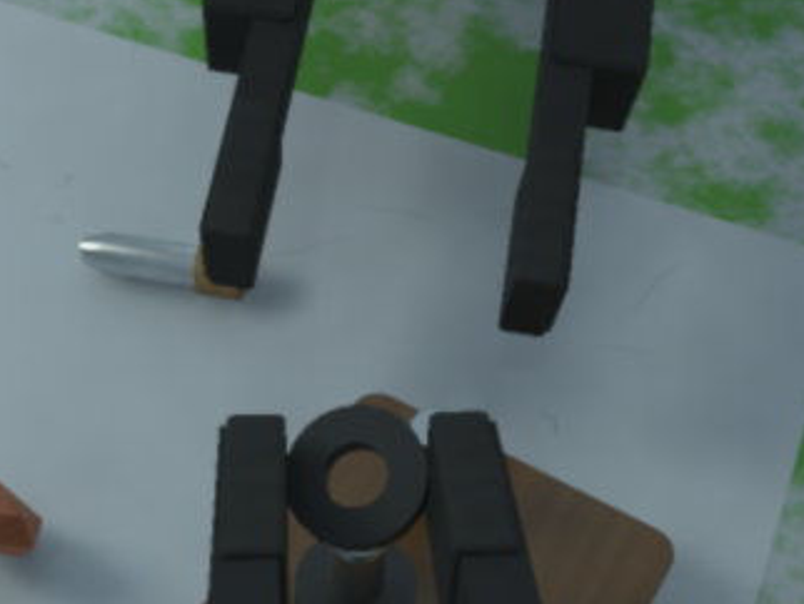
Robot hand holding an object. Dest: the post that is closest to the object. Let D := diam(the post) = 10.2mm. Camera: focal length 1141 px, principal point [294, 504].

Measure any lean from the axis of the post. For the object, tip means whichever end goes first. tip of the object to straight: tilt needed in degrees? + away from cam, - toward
-18°

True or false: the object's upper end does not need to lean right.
false
